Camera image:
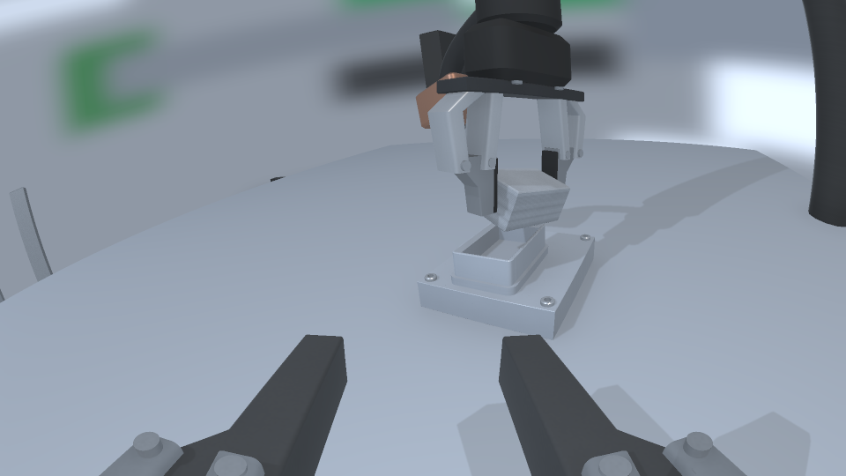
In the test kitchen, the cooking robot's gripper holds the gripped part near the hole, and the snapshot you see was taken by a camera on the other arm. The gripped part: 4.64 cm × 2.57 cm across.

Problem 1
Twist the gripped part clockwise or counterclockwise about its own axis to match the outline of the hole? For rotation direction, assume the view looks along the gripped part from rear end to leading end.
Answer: Counterclockwise
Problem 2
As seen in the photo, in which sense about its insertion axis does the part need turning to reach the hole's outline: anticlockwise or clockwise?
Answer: anticlockwise
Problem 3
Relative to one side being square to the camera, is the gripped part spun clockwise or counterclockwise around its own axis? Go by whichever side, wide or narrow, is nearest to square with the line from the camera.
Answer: Clockwise
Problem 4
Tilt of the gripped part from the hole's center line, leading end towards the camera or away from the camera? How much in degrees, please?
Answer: 6° away
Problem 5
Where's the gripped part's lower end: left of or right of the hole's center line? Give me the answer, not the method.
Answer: Right
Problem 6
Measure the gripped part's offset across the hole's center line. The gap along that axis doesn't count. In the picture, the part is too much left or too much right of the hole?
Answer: Too much right
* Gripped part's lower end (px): (516, 214)
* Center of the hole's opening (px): (502, 236)
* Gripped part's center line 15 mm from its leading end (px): (524, 189)
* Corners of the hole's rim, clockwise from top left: (459, 250), (498, 220), (539, 224), (507, 257)
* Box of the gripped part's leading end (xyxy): [471, 200, 555, 231]
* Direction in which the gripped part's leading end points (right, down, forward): [-0.20, 0.84, 0.50]
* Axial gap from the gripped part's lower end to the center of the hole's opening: 1.24 cm
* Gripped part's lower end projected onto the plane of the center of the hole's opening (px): (516, 236)
